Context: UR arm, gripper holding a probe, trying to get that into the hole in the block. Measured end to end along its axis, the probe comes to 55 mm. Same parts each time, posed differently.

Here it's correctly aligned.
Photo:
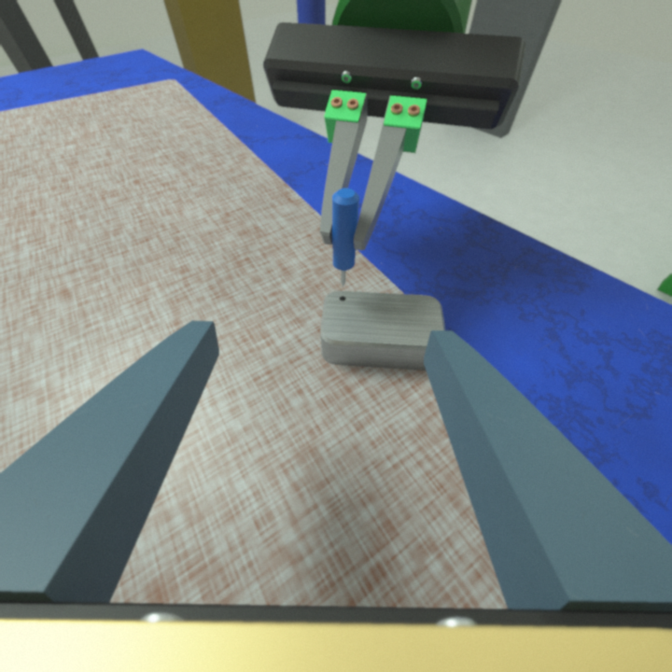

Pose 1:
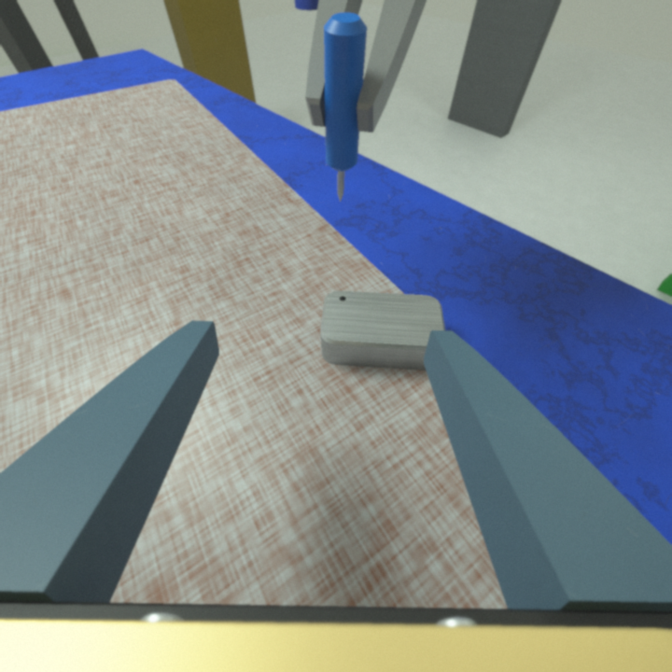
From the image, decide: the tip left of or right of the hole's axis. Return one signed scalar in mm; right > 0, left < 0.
-2.1

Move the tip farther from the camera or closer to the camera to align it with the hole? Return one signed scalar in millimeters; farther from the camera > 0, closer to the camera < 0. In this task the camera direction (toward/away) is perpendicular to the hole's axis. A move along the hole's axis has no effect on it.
6.4
